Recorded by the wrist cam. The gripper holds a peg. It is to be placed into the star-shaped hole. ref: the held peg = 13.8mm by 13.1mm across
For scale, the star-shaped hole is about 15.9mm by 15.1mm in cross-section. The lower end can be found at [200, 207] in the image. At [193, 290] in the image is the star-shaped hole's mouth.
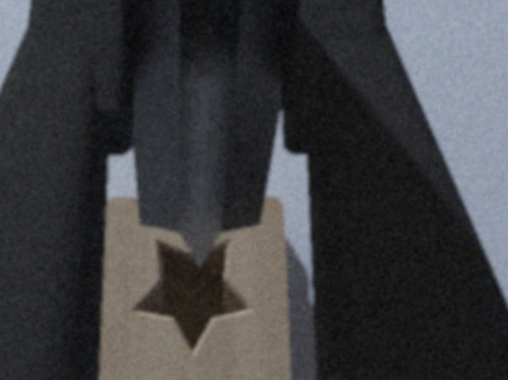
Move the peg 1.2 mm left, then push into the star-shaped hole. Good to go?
Yes. It's already straight, so go ahead.

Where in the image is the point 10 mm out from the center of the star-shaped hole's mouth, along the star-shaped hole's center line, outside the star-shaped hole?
[192, 270]

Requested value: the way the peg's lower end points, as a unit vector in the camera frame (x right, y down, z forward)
[-0.04, 0.57, 0.82]

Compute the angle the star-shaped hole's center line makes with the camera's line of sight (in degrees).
15.3

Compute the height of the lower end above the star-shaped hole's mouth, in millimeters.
34.9
